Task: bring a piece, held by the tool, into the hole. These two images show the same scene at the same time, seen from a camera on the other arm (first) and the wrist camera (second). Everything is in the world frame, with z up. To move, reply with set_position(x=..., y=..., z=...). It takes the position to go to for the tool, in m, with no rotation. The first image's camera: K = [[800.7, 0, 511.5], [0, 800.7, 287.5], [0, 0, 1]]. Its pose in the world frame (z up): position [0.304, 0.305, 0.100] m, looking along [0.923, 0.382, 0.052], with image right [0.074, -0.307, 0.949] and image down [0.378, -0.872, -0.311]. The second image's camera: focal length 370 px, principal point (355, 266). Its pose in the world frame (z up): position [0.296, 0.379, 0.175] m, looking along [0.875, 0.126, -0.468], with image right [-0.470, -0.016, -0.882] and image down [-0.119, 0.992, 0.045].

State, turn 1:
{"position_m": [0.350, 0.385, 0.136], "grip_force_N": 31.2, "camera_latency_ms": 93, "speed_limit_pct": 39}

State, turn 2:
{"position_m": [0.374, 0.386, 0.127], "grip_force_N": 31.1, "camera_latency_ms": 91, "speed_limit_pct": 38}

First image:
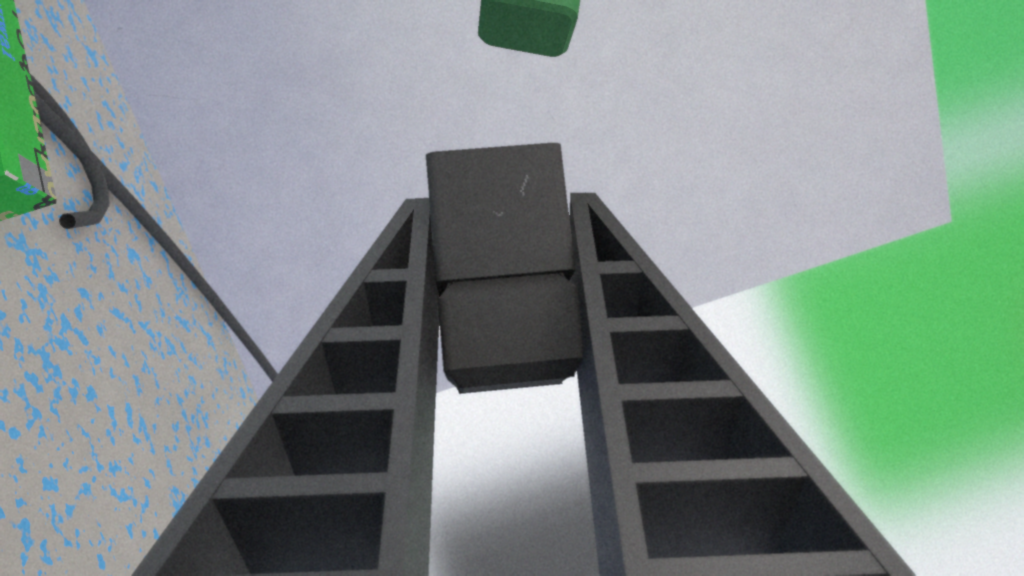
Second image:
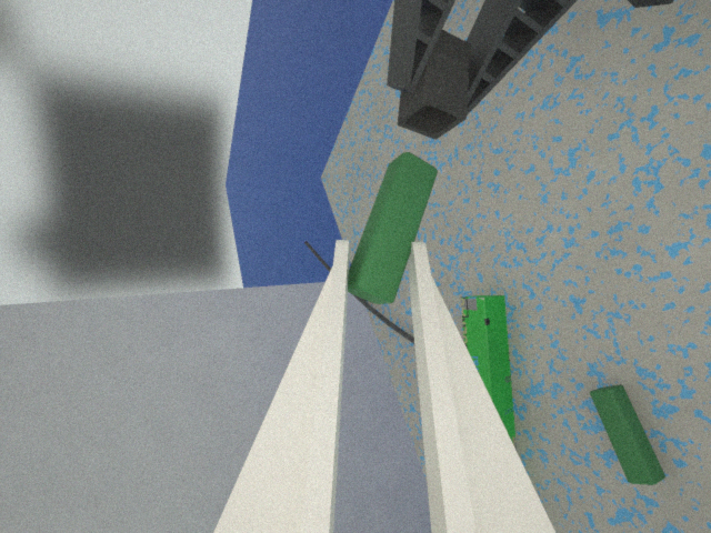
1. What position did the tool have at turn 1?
[0.350, 0.385, 0.136]

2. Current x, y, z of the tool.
[0.374, 0.386, 0.127]

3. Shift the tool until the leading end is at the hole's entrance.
set_position(x=0.378, y=0.373, z=0.118)

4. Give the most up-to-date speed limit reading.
38%

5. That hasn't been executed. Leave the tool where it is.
set_position(x=0.374, y=0.386, z=0.127)
